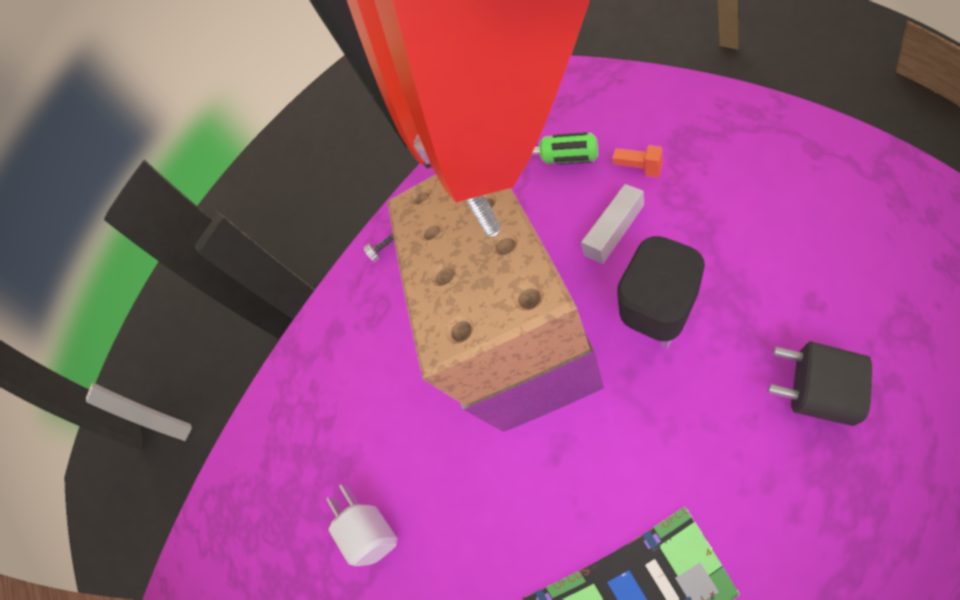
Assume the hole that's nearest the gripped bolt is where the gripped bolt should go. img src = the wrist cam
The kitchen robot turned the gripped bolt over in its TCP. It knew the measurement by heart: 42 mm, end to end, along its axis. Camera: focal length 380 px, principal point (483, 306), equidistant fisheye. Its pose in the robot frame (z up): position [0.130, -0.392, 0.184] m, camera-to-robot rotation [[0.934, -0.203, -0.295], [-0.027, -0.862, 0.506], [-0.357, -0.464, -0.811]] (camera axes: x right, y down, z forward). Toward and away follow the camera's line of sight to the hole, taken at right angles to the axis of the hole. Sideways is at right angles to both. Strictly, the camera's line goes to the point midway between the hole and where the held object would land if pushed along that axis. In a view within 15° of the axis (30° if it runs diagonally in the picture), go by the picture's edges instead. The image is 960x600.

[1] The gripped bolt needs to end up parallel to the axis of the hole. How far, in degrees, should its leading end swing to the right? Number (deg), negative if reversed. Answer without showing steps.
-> 0
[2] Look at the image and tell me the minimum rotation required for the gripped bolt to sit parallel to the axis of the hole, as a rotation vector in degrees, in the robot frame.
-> [0, 0, 0]
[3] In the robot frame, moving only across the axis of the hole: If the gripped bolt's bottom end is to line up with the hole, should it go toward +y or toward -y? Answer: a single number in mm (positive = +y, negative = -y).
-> -2.0
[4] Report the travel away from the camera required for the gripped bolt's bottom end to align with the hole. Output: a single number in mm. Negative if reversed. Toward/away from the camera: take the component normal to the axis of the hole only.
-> -2.5
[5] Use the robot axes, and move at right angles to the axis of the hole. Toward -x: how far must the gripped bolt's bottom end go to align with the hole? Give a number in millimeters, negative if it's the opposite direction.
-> -1.8
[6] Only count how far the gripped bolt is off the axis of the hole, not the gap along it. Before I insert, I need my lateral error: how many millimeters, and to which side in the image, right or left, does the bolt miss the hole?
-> 1.1 mm, left
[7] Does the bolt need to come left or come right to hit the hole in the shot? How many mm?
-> Right, 1.1 mm
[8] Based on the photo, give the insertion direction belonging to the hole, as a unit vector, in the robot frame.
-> [0.00, 0.00, -1.00]
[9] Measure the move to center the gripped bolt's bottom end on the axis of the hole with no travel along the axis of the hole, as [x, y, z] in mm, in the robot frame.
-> [1.8, -2.0, 0.0]
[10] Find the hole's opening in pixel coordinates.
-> (503, 243)
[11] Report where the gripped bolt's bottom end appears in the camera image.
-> (492, 230)
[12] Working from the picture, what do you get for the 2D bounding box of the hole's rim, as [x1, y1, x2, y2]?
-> [494, 235, 513, 252]
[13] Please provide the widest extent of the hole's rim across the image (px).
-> 21
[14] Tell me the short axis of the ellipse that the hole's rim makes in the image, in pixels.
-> 15
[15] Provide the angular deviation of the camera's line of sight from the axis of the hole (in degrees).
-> 42
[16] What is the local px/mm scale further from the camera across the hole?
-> 2.1
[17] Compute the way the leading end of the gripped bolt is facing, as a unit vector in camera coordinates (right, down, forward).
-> [0.36, 0.46, 0.81]
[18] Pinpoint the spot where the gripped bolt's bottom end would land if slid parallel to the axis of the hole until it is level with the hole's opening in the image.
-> (498, 240)
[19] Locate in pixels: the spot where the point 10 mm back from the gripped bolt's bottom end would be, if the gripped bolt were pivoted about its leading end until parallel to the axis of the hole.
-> (482, 210)
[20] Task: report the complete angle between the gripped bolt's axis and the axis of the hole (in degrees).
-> 0
